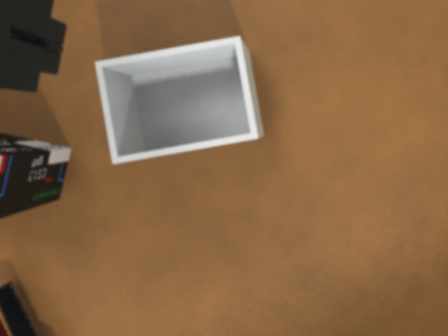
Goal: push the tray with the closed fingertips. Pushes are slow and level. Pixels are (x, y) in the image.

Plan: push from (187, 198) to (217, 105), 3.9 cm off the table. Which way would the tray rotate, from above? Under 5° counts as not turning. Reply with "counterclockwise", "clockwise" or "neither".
counterclockwise
